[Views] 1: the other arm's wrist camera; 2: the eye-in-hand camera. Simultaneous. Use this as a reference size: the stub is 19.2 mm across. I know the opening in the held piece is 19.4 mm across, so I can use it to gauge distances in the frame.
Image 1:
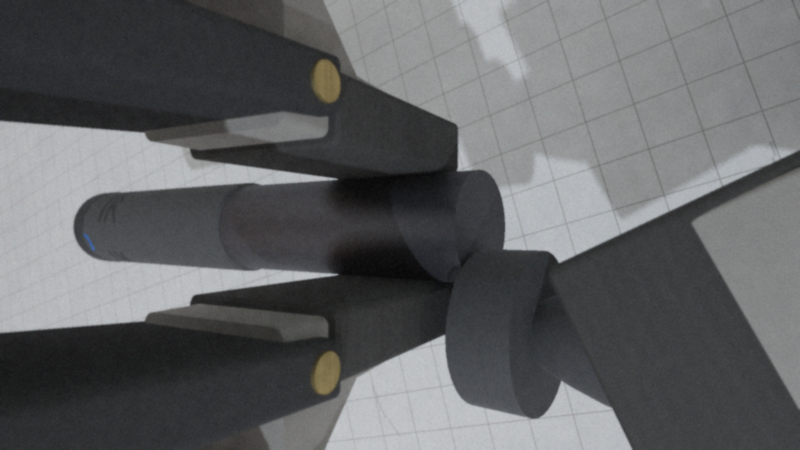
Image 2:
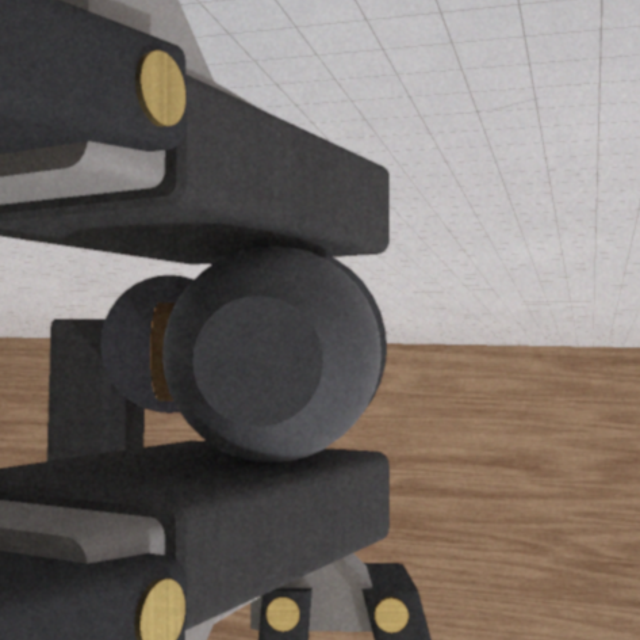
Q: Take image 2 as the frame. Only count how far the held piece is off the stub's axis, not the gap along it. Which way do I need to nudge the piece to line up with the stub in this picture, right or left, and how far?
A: Left, 16 mm
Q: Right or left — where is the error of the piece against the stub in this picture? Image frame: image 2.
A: Right
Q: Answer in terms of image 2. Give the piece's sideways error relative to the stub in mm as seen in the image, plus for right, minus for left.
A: +16 mm
